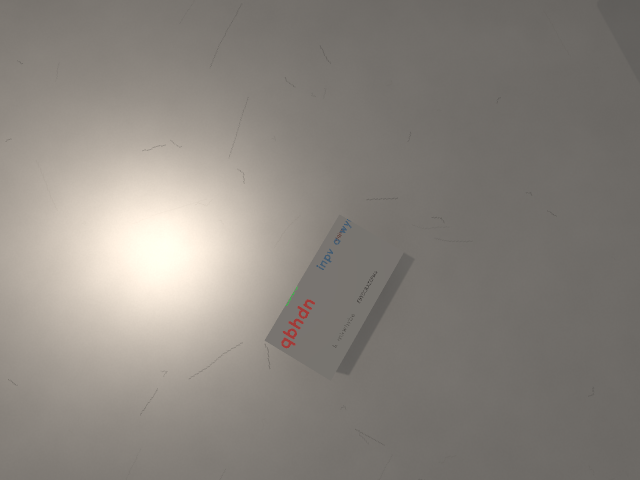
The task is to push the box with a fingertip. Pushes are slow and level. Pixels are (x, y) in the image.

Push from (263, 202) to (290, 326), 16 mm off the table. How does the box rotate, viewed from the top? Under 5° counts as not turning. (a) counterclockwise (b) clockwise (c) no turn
a
